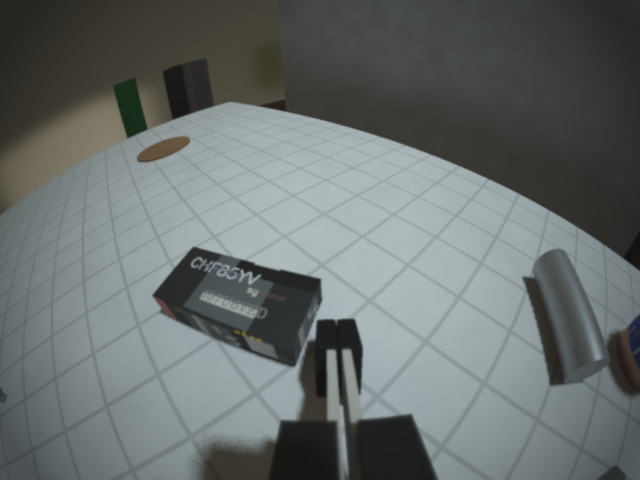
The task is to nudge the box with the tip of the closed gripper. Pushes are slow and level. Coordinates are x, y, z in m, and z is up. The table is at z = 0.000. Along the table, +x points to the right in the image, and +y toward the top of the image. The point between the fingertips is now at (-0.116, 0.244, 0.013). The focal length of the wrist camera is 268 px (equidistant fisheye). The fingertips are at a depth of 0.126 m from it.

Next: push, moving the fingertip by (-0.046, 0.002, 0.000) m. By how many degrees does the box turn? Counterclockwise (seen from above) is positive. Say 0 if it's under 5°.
-20

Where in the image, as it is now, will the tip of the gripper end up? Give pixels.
(247, 337)

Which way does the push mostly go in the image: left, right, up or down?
left

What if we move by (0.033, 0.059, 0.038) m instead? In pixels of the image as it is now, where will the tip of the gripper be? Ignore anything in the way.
(391, 208)

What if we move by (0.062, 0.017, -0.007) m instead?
(439, 314)
